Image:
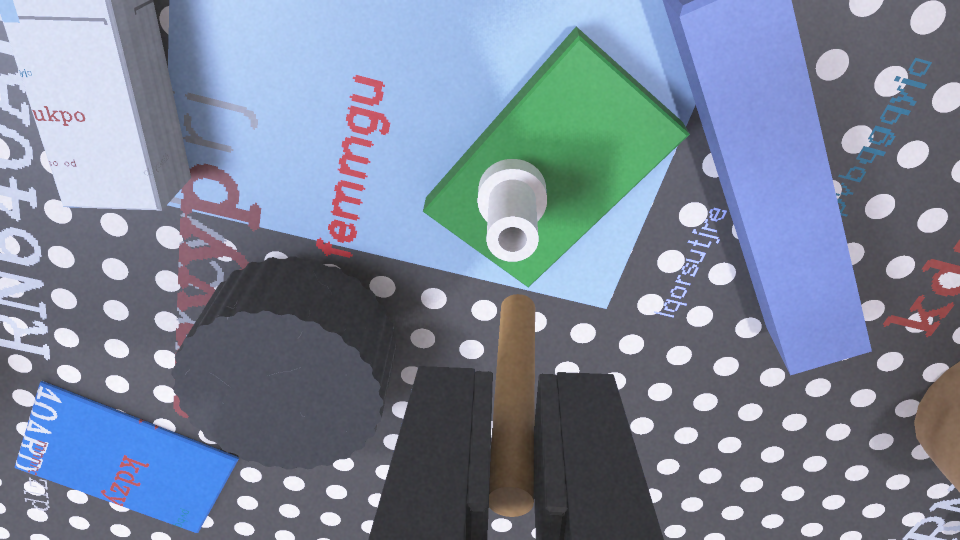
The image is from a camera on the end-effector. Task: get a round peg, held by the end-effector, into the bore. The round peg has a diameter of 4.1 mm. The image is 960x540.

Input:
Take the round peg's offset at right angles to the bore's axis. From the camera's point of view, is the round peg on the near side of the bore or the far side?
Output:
The near side.
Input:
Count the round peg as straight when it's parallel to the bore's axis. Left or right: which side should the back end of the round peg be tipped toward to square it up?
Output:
Right
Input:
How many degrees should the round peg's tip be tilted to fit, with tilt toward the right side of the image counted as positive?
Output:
-2°
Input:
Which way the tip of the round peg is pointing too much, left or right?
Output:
It points too much to the right.
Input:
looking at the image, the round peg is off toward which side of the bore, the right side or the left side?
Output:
the right side
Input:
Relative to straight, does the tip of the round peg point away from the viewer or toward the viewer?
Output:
toward
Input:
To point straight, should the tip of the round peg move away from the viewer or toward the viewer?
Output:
away
